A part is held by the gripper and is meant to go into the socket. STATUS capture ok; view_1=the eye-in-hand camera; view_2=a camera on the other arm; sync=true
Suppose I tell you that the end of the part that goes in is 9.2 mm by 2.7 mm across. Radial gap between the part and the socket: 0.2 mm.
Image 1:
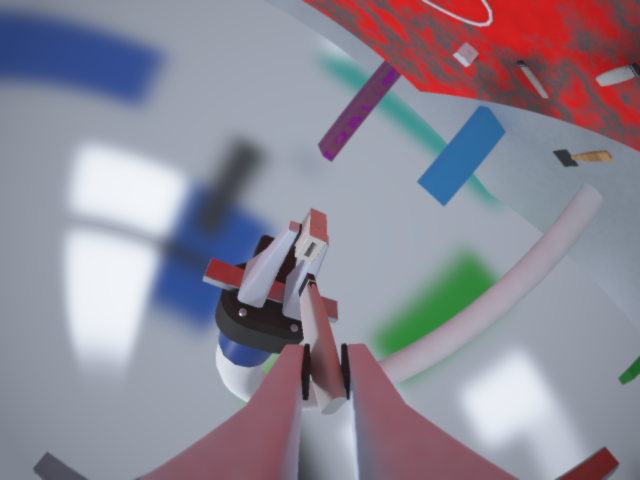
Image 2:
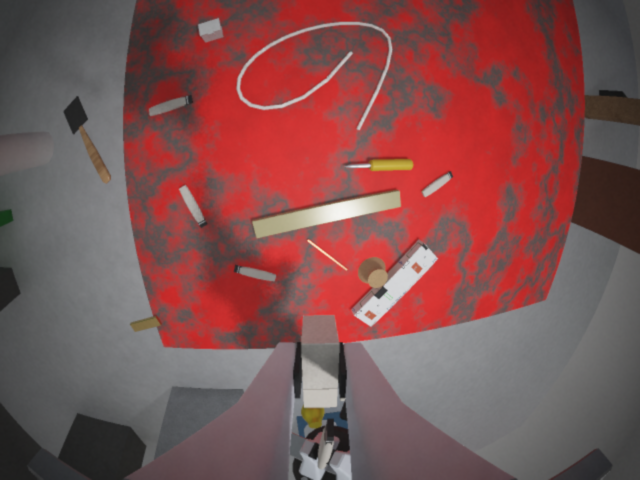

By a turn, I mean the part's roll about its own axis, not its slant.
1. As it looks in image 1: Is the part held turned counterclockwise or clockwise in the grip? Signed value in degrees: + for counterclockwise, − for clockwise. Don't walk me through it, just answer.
-26

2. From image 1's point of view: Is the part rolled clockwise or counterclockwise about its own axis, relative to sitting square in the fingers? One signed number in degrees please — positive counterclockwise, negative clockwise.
-26

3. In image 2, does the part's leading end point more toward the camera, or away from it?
toward

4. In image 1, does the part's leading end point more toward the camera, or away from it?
away

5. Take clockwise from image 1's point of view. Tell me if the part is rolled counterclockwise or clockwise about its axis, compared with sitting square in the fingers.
clockwise
